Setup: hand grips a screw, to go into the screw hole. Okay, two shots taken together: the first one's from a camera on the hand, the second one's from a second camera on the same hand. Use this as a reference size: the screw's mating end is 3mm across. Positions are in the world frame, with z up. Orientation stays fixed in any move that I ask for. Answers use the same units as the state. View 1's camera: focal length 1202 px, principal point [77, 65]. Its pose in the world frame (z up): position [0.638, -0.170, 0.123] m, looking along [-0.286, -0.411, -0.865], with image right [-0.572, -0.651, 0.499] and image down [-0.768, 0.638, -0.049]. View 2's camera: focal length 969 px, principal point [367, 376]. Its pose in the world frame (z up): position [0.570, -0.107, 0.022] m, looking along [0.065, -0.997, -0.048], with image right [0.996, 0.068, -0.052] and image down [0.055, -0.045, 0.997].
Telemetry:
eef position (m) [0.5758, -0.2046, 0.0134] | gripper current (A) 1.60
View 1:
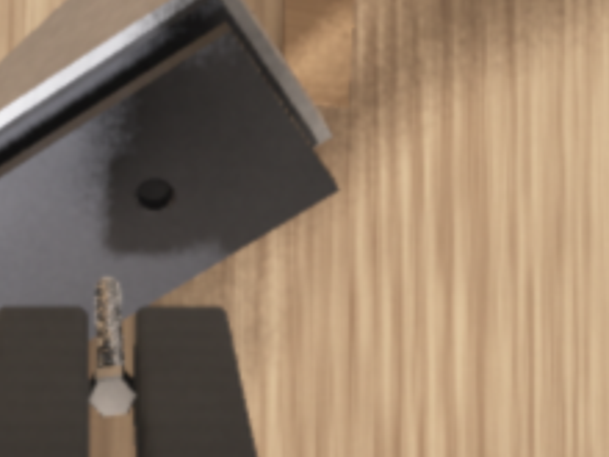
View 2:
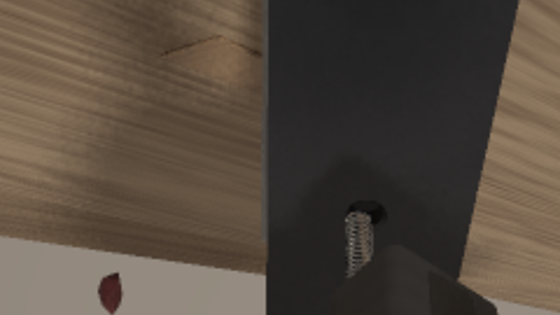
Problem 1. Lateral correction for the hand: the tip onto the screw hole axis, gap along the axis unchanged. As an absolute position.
[0.5774, -0.2115, 0.0187]
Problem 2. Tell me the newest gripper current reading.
1.60 A
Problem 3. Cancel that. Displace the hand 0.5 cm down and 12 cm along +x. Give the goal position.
[0.6958, -0.2046, 0.0084]
